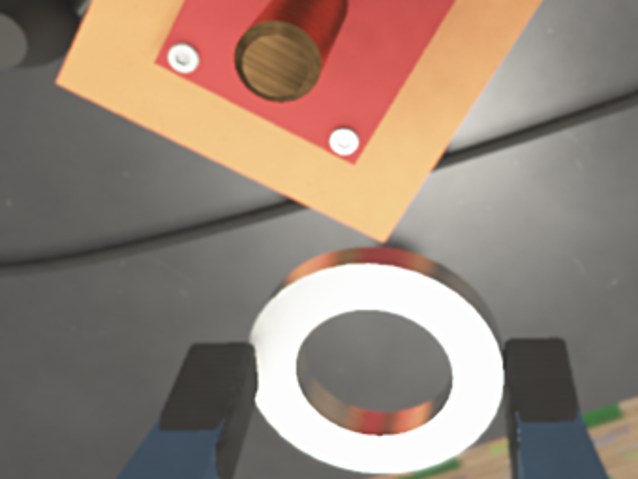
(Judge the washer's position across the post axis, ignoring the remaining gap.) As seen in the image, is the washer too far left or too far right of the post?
Too far right

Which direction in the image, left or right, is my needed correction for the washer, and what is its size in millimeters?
Left, 29.1 mm

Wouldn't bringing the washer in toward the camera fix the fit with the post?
Yes

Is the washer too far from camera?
Yes

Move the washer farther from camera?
No

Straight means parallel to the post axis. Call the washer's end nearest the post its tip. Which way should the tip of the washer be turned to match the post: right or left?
Left

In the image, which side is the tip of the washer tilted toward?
Right

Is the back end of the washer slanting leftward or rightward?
It slants leftward.
